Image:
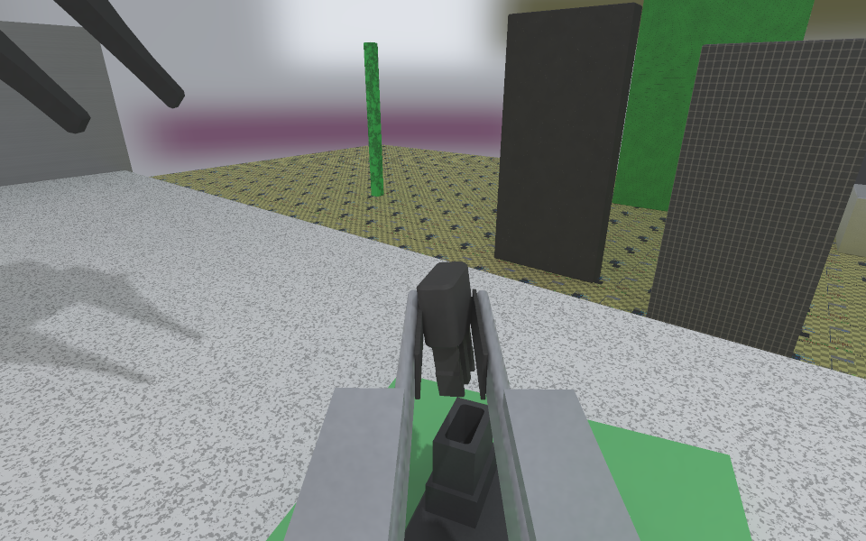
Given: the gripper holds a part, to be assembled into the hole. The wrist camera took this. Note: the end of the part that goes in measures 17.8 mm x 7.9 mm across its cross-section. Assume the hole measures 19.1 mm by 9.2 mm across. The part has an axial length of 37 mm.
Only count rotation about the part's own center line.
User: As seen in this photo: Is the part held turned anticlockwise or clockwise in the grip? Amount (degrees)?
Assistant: clockwise, 17°
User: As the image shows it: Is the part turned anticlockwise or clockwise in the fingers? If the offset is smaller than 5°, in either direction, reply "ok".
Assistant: clockwise
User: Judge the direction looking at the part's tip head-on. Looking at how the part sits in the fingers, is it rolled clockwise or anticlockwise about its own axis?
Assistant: anticlockwise
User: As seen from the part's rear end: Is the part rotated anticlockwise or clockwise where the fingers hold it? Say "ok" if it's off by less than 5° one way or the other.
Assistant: clockwise
